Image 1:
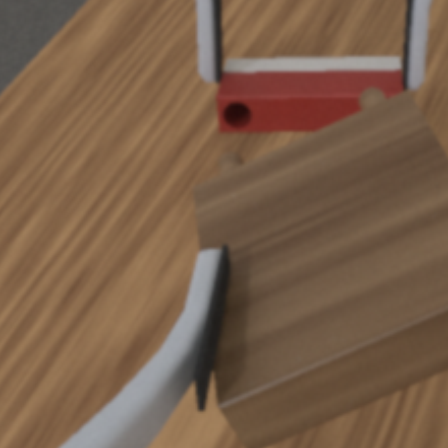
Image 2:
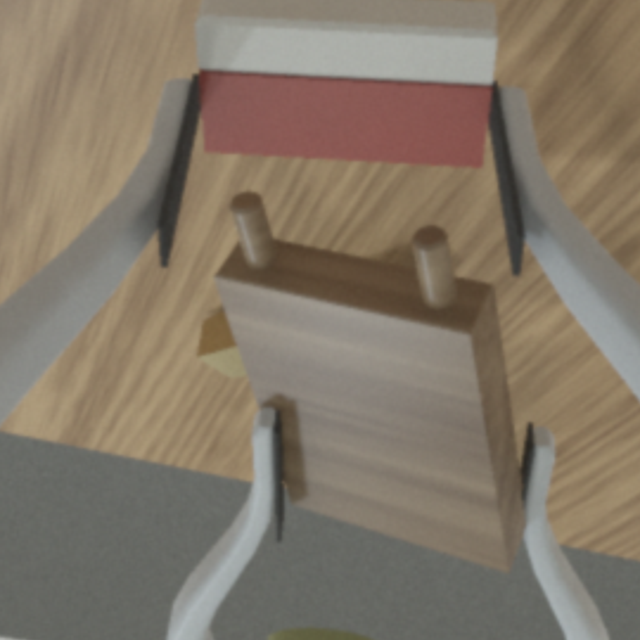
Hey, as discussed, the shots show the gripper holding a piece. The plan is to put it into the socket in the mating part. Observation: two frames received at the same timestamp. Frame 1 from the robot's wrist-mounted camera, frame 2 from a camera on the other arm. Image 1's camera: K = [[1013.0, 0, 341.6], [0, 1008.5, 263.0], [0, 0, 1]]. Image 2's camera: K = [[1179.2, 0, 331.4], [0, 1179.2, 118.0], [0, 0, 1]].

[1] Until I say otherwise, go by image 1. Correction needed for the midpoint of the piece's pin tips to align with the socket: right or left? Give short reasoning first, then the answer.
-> Leading end at (300, 130), socket at (310, 114)
Gap along the axis ≈ 13.2 mm
Pushed straight in, it lands at (303, 105)
Its miss has a component of 7.7 px left
Scale that way ≈ 4.54 px/mm
Offset = 7.7 / 4.54 = 1.7 mm
Answer: right
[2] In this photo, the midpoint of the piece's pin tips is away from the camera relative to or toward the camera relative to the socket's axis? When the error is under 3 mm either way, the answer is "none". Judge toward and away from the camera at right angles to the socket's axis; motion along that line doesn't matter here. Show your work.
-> Image 1: leading end at (300, 130), socket at (310, 114)
Image 2: leading end at (333, 216), socket at (344, 143)
Let g be the gap along the axis, d the offset away from image 1's camera, and s the offset to the right in image 1
s ≈ -1.7 mm
In image 1 it looks 3.6 mm out along the axis: 0.41 g + 0.91 d + 0.01 s = 3.6
In image 2 it looks 11.5 mm out along the axis: 0.78 g - 0.63 d - 0.05 s = 11.5
Solving: g = 13.1 mm, d = -1.9 mm
Answer: none
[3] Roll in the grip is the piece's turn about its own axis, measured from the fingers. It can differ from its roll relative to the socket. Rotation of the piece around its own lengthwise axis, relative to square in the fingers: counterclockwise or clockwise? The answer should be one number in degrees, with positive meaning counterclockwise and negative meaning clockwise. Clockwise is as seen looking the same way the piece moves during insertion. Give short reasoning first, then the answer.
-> Across its leading end, its midline runs from (219, 167) to (382, 93)
Square in the fingers, that would run from (210, 139) to (388, 122)
So it's rolled about 21° counterclockwise
Answer: 21
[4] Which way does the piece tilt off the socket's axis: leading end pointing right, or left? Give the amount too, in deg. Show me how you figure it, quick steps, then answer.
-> Leading end at (300, 130)
50 mm back along its center line: (342, 256)
If it were straight, that would be at (285, 256)
The difference has a component of 56.1 px right
At about 5.95 px/mm, that's 56.1 / 5.95 = 9.4 mm
Its tail end leans asin(9.4 / 50) = 11° that way, so its leading end points left
Answer: left, 11°
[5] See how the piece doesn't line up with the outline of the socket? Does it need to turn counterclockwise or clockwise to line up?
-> clockwise
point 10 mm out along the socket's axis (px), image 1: (308, 133)
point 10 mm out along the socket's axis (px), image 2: (343, 193)
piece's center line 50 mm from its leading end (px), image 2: (382, 417)
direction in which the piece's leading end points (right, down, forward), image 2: [-0.18, -0.78, -0.60]
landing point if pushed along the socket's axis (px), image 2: (334, 151)
